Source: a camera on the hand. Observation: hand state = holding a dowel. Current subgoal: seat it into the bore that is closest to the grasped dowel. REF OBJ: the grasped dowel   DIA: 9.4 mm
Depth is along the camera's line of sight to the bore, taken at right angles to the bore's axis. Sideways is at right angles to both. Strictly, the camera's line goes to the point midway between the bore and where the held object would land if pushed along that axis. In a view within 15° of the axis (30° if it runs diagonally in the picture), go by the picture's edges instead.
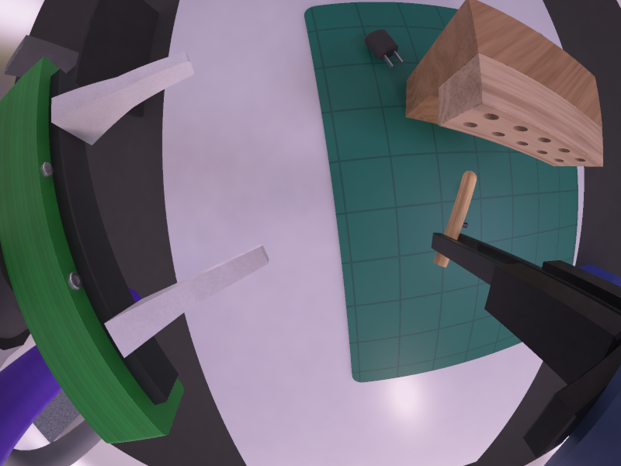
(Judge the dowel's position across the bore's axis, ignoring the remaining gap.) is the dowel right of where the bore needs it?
yes
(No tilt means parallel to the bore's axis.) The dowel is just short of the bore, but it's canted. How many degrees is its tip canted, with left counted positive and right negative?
-9°
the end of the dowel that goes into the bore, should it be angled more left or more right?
left
